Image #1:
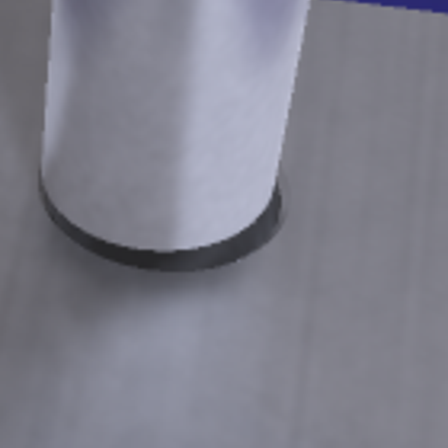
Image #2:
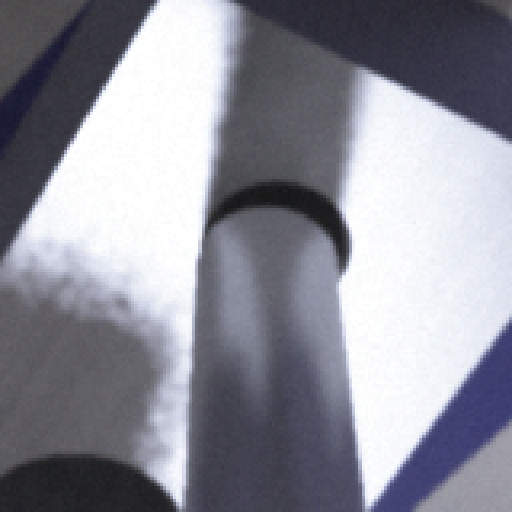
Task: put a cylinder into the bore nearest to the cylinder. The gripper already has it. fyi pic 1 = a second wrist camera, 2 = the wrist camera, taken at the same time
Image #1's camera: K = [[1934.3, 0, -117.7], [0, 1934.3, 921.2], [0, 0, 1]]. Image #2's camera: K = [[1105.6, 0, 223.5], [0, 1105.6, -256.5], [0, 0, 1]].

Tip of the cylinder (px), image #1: (157, 171)
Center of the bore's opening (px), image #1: (164, 186)
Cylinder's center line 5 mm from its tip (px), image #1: (167, 92)
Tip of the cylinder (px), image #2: (266, 268)
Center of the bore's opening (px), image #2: (275, 248)
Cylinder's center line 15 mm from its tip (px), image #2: (271, 408)
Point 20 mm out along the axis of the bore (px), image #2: (291, 436)
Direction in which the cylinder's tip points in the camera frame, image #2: [0.01, -0.26, 0.97]
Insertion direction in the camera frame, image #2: [-0.01, -0.26, 0.97]
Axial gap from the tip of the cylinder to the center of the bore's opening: 2 mm
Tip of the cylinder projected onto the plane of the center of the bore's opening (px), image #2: (265, 254)
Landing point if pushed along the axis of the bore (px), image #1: (153, 197)

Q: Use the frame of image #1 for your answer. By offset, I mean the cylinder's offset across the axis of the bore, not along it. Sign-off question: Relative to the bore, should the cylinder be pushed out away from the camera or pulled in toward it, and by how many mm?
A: Out away from the camera, 1 mm
